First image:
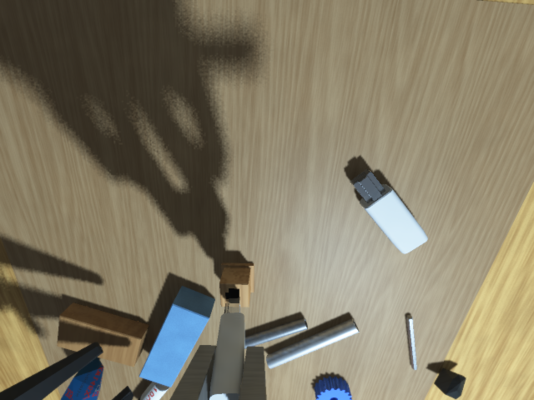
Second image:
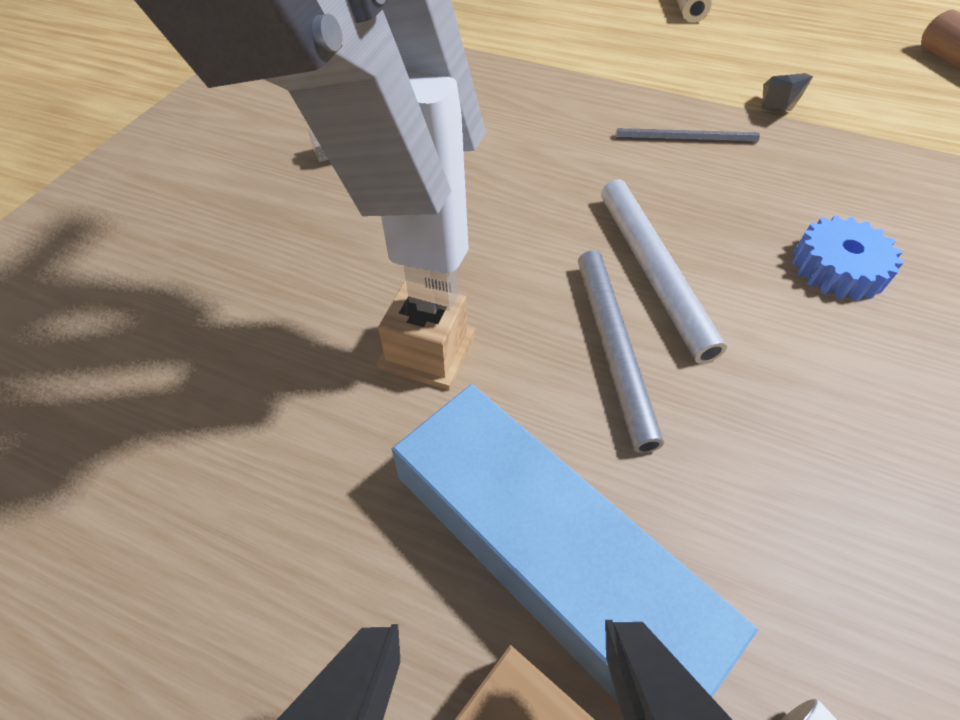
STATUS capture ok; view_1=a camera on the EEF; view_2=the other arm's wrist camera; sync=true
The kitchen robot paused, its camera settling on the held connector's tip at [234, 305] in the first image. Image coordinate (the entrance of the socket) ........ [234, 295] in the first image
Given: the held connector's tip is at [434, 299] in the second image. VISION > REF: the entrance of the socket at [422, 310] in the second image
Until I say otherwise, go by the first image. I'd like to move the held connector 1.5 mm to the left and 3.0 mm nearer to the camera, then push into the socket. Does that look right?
Not yet. Tilt the held connector's rear end 5 degrees to the left and 5 degrees further from the camera, pivoting on its tip. Then make that move, and guide it straight in.
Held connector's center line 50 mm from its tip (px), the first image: [227, 393]
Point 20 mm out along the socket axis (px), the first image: [228, 322]
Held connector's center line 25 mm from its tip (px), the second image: [424, 219]
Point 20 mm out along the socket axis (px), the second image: [416, 257]
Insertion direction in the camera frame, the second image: [0.00, 0.58, 0.82]
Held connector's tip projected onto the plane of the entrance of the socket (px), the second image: [435, 310]
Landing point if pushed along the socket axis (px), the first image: [235, 300]
